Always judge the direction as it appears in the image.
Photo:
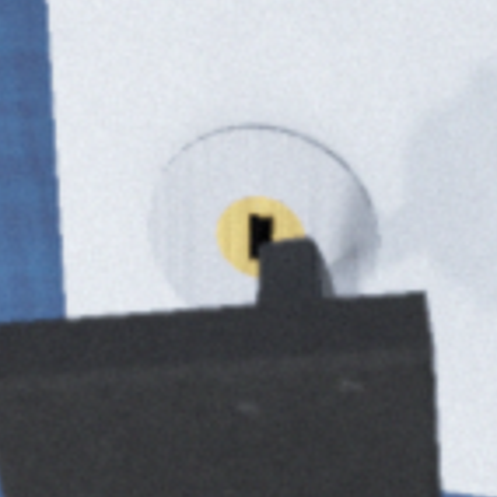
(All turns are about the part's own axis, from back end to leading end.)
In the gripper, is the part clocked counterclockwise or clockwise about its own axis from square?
Counterclockwise
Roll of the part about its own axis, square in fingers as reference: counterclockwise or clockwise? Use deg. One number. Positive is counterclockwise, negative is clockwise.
9
